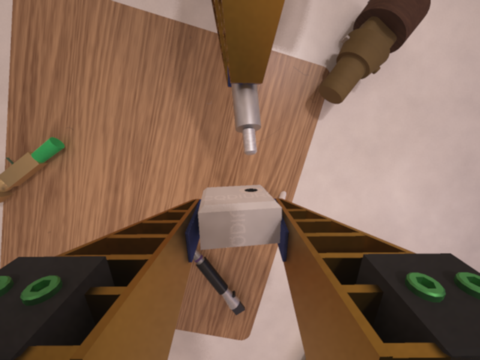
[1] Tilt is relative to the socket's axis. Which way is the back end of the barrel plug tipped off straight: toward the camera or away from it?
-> The back end is tipped away from the camera.
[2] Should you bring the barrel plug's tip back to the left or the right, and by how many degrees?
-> The left, 5°
